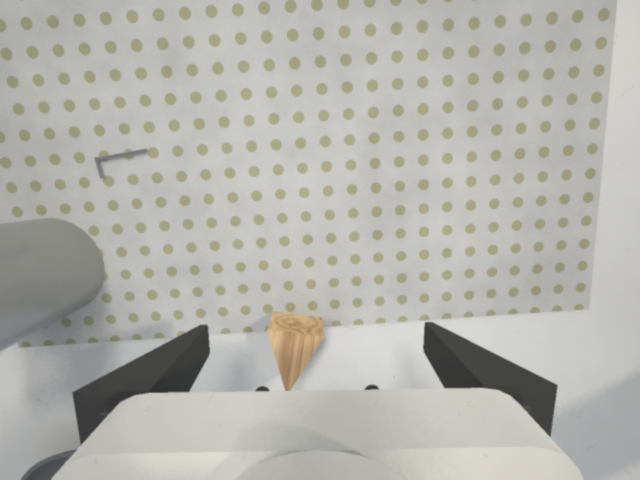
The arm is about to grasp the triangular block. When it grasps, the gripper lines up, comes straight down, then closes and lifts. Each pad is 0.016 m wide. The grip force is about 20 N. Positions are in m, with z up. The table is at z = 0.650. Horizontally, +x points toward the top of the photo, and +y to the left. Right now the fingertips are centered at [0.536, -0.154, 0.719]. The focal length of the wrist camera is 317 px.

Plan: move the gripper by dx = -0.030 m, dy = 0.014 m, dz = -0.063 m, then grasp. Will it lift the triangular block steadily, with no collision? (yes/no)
yes
